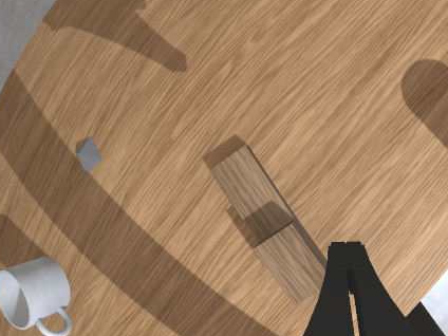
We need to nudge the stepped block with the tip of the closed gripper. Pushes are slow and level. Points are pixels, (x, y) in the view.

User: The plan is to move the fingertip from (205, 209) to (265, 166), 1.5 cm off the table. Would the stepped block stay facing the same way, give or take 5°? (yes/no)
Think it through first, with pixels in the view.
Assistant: In the view, it goes mostly right.
The center of mass is at (280, 237).
The push's line passes above the center of mass.
Pushing right, above the center of mass, turns it clockwise.
Answer: no
